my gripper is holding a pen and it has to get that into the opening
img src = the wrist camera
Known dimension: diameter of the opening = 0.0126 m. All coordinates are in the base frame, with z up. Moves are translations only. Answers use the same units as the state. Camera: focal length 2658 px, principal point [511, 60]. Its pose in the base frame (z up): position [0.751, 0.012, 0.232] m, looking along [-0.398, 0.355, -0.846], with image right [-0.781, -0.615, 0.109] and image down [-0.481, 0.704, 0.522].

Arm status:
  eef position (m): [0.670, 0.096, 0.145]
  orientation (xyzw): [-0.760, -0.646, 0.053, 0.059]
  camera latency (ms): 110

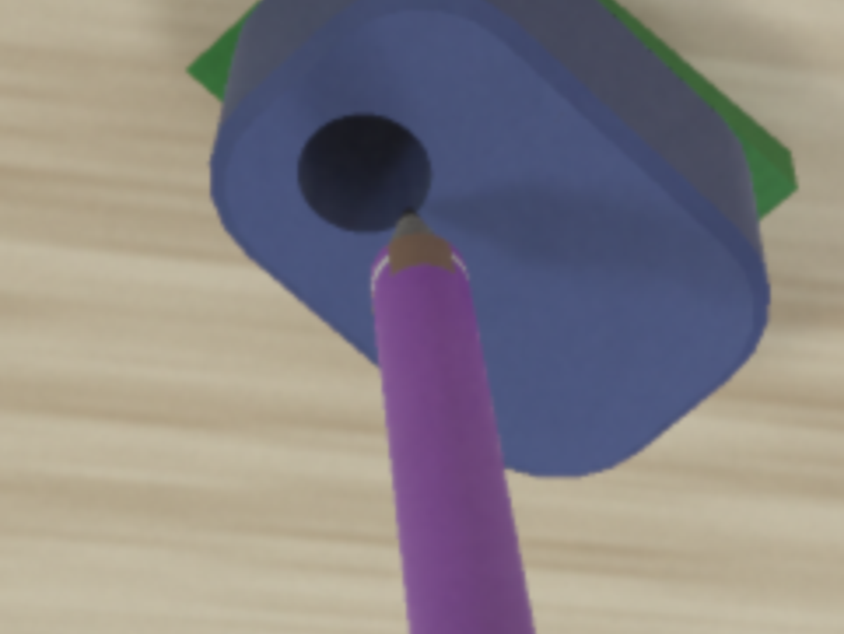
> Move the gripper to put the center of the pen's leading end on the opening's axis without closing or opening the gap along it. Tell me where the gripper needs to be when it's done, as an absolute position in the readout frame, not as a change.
[0.675, 0.096, 0.144]
